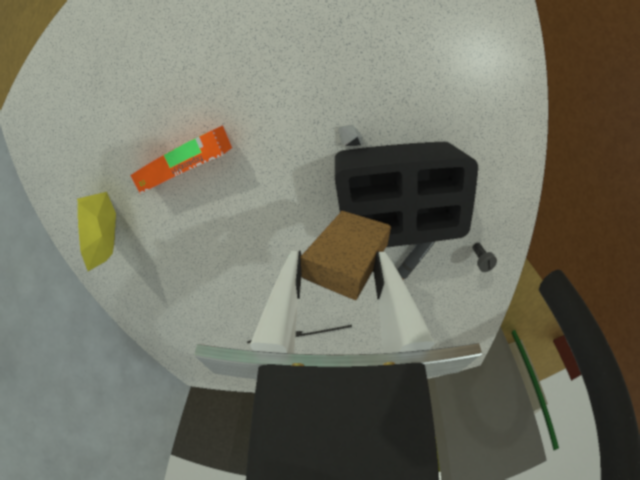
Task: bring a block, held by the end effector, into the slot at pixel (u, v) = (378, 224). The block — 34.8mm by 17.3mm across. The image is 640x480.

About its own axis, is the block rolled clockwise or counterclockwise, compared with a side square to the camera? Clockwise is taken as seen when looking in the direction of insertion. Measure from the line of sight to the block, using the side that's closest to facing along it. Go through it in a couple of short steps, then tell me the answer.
Across its leading end, its midline runs from x=340, y=221 to x=388, y=236
Square to the camera, that would run from x=342, y=213 to x=385, y=243
So it's rolled about 23° counterclockwise
Answer: Counterclockwise
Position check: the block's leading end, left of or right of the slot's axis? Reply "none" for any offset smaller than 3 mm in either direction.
Left
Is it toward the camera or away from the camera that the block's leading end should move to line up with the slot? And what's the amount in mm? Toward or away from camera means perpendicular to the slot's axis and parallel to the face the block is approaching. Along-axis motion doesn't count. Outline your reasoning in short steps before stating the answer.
Leading end at x=363, y=228, slot at x=378, y=224
Gap along the axis ≈ 23.5 mm
Pushed straight in, it lands at x=360, y=211
Its miss has a component of 17.6 px toward the camera
Scale that way ≈ 1.14 px/mm
Offset = 17.6 / 1.14 = 15.4 mm
Answer: Away, 15.4 mm
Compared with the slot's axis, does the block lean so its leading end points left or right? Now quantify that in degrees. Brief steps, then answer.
Leading end at x=363, y=228
30 mm back along its center line: x=344, y=256
If it were straight, that would be at x=369, y=257
The difference has a component of 24.2 px left
At about 1.76 px/mm, that's 24.2 / 1.76 = 13.8 mm
Its rear end leans asin(13.8 / 30) = 27° that way, so its leading end points right
Answer: Right, 27 deg
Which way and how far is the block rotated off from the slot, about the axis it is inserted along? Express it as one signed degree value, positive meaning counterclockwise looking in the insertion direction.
-10°
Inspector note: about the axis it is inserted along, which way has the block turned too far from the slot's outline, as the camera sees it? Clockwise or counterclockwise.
clockwise
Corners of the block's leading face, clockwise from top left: x=340, y=210, x=390, y=225, x=386, y=246, x=339, y=231
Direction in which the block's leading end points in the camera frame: [0.50, -0.56, 0.66]
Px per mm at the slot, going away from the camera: 1.1
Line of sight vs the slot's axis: 33 deg
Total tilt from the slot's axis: 28 deg
